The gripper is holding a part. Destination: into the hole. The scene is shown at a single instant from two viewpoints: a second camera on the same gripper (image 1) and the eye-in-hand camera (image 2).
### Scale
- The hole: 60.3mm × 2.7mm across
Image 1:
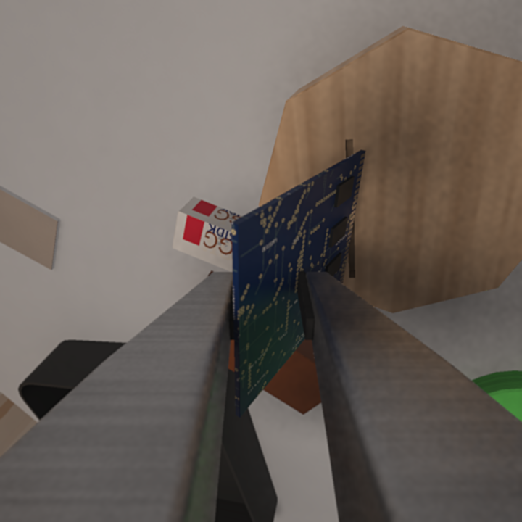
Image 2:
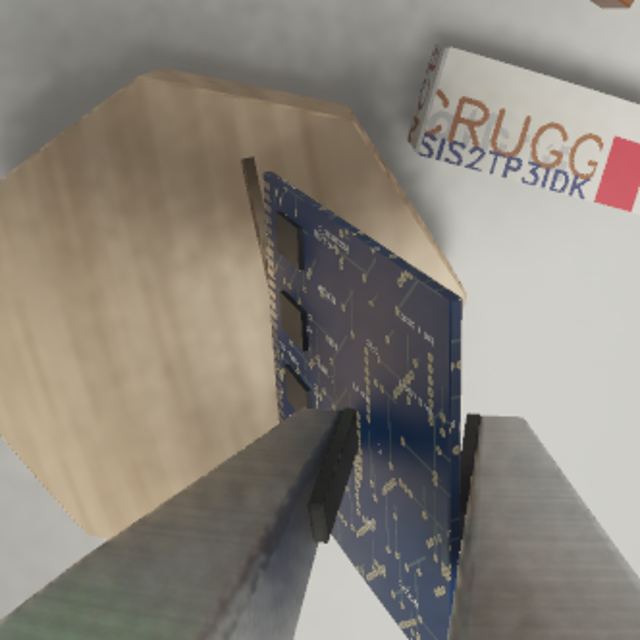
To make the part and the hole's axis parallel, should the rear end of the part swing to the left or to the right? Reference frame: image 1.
right
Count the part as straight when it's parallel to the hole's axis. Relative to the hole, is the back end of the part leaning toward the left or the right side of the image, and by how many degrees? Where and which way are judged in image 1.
Toward the left side, 19 degrees
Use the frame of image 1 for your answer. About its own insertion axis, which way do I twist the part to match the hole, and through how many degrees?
Counterclockwise, through 9 degrees.
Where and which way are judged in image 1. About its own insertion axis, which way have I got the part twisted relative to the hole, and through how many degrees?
Clockwise, through 9 degrees.
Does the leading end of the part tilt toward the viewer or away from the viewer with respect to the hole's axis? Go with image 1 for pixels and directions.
away
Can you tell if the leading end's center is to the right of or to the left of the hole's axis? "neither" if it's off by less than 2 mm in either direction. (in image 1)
neither
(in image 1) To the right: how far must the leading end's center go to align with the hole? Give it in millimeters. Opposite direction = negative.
-0.4
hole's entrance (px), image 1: [350, 216]
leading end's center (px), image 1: [349, 230]
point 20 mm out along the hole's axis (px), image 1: [347, 241]
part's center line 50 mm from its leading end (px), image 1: [278, 297]
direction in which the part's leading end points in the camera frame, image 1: [0.56, -0.42, 0.71]
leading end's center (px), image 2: [275, 327]
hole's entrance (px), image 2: [279, 305]
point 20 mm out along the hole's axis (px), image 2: [276, 341]
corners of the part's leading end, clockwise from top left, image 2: [263, 177], [271, 176], [290, 458], [282, 460]
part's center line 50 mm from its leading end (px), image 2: [387, 454]
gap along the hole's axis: 12.5 mm
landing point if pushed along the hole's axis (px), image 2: [277, 306]
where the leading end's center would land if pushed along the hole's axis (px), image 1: [351, 215]
